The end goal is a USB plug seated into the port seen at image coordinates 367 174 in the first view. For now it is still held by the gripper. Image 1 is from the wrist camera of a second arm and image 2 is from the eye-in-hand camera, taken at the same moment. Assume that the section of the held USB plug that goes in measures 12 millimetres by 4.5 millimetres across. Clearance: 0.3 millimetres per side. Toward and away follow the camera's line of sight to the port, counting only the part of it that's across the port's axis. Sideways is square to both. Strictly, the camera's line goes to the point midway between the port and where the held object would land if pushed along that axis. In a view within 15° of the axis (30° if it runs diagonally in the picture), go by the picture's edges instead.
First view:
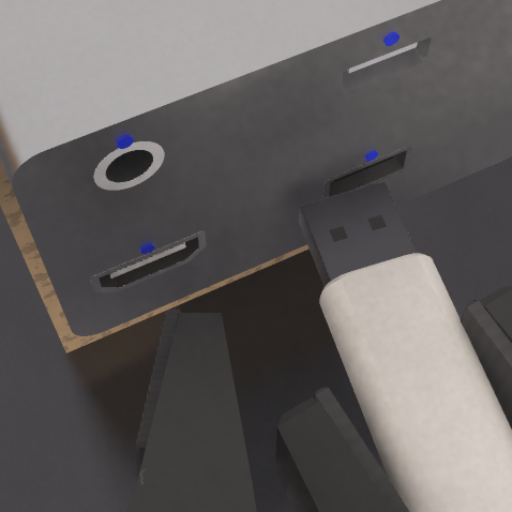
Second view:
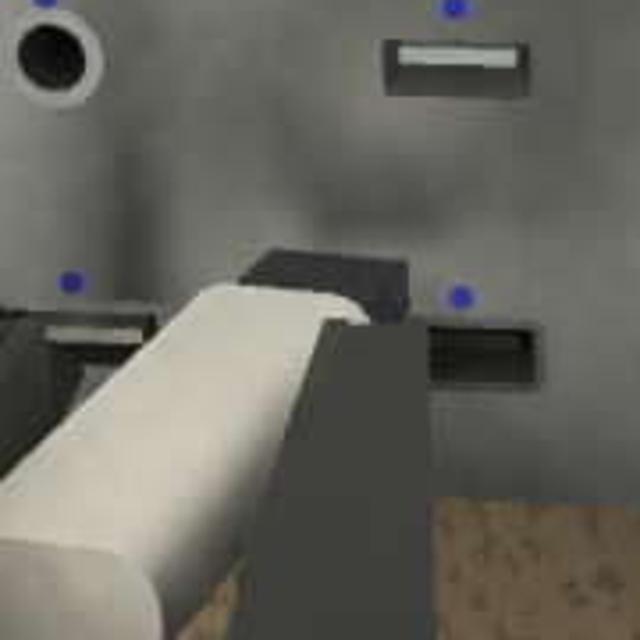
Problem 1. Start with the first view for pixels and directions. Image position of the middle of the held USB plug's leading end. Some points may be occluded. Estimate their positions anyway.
[341, 201]
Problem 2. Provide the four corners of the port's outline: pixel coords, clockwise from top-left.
[330, 181], [407, 149], [402, 168], [328, 199]
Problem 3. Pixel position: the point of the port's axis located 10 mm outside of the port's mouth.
[401, 228]
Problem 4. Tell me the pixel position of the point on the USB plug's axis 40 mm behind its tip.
[464, 489]
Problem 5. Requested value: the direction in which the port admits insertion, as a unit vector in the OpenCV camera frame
[-0.44, -0.78, 0.45]
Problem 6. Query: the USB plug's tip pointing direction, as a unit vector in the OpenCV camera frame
[-0.32, -0.82, 0.48]
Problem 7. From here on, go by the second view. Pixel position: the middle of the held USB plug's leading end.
[340, 279]
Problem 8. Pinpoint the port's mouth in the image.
[463, 354]
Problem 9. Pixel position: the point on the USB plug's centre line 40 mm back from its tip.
[116, 526]
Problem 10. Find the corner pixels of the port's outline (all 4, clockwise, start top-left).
[390, 324], [535, 329], [536, 384], [392, 378]
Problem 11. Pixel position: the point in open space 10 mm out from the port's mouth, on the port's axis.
[443, 407]
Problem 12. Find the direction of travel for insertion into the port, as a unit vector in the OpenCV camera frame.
[0.08, -0.31, 0.95]
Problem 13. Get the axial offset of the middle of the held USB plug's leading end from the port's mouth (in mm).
7.0 mm
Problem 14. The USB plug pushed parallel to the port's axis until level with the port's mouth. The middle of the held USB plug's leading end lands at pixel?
[358, 246]
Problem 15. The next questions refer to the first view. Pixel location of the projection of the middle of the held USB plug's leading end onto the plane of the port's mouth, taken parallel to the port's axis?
[316, 161]
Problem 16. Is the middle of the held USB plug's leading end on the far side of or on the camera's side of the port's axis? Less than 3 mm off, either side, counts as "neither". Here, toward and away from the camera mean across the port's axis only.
camera's side
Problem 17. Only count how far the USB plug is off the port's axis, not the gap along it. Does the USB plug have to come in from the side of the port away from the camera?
No
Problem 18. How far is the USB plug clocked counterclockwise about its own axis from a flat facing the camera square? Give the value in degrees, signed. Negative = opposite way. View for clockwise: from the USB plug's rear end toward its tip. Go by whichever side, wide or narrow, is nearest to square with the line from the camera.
-15
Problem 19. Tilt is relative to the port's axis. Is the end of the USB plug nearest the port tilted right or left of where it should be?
right
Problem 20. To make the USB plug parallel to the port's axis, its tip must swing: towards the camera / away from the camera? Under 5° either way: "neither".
neither
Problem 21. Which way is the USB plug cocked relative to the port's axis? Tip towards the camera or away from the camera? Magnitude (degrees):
away, 3°
